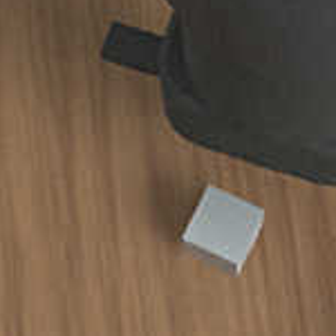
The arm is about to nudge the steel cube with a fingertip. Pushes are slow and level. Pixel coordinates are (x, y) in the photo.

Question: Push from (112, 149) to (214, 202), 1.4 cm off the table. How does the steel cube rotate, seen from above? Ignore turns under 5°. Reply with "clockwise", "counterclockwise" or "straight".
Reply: clockwise

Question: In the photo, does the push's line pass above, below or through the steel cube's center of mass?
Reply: Above it

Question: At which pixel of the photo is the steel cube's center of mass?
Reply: (223, 232)

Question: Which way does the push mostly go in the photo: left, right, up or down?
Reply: right
